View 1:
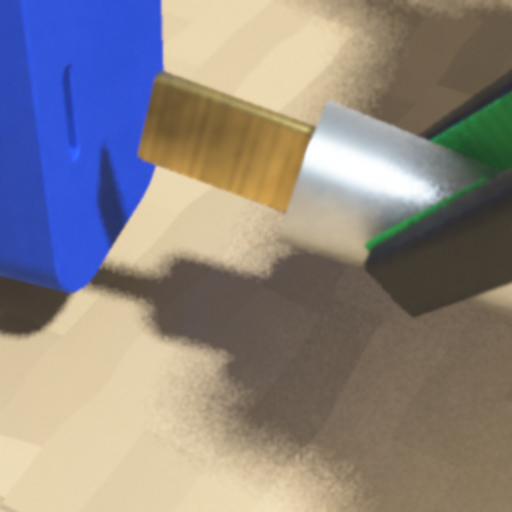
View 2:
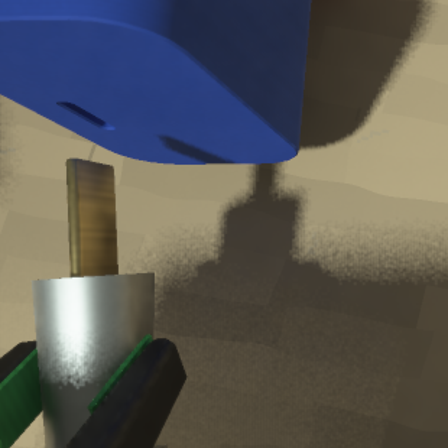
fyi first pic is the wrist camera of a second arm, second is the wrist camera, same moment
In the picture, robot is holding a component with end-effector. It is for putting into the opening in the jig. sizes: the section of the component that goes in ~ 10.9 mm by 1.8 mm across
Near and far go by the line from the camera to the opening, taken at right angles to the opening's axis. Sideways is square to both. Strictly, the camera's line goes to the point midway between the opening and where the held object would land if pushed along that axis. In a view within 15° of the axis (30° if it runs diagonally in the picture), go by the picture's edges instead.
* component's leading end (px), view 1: (147, 114)
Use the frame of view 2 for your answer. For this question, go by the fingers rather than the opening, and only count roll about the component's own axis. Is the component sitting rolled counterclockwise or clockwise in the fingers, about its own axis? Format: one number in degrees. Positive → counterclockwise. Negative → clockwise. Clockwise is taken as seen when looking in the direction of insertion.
-6
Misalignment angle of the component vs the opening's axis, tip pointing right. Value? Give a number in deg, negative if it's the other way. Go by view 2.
-9
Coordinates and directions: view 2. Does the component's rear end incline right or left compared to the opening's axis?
right
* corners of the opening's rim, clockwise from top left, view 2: (55, 102), (69, 102), (115, 129), (103, 129)
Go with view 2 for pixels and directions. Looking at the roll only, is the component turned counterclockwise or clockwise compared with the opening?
clockwise
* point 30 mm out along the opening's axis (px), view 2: (56, 308)
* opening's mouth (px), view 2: (87, 116)
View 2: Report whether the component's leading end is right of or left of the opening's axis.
right
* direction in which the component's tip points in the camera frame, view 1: [-0.94, -0.34, 0.00]
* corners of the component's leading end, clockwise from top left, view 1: (159, 69), (141, 150), (136, 158), (154, 76)
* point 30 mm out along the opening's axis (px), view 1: (345, 176)
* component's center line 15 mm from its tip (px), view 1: (281, 163)
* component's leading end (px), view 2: (91, 162)
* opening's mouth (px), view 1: (71, 114)
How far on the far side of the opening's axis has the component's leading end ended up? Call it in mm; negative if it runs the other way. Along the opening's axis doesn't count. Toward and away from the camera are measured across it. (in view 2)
-1.7
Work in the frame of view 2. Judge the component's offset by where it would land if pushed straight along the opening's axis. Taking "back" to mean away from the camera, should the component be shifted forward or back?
back
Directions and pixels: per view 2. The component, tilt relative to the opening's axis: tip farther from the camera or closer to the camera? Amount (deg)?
8° closer
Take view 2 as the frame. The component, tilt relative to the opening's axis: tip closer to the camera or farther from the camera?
closer
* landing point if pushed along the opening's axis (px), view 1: (79, 99)
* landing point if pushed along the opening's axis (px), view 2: (98, 115)
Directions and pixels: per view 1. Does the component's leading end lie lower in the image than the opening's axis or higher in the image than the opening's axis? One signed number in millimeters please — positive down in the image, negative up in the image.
-1.7
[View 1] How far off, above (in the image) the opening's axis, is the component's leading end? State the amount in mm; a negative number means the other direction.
1.7
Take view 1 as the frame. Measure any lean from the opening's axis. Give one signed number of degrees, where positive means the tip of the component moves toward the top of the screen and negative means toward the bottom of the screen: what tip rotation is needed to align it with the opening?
-7
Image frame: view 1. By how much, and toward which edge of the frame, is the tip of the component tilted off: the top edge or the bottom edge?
7° toward the top edge
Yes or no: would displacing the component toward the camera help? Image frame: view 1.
Yes
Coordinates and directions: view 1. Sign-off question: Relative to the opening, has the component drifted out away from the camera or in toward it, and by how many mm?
Out away from the camera, 1.3 mm
